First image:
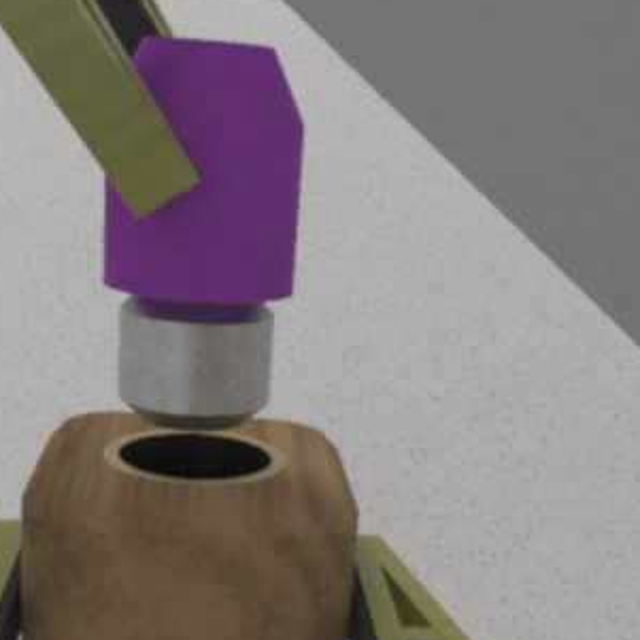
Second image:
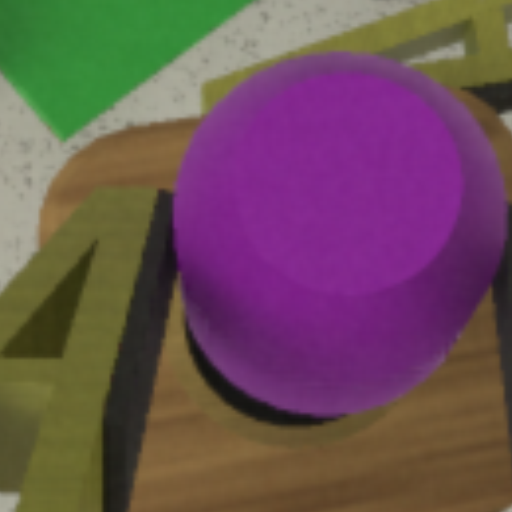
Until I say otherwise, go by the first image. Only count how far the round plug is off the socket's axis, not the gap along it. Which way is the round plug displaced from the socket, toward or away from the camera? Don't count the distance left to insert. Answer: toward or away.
toward
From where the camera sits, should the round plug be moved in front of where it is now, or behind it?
behind
